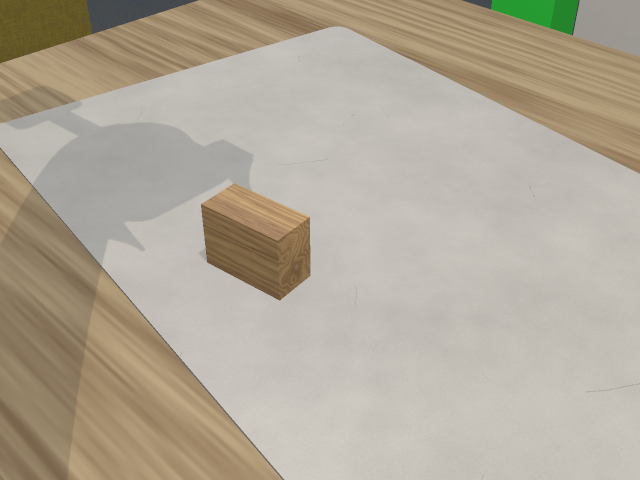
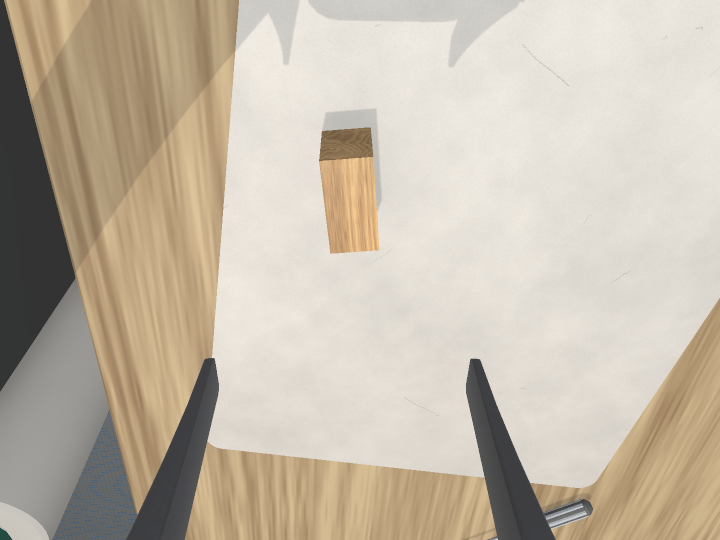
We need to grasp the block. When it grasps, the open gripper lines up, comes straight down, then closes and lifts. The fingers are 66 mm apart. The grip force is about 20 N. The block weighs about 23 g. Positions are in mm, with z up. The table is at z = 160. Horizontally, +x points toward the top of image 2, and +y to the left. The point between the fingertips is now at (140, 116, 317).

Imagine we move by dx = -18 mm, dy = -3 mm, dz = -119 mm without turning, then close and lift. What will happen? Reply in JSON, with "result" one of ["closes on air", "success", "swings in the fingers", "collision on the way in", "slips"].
{"result": "closes on air"}

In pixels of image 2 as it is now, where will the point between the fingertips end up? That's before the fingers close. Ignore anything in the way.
(351, 213)

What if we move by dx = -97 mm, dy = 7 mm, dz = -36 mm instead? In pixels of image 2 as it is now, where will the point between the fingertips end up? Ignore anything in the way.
(329, 483)

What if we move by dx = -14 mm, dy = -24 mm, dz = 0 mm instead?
(430, 408)
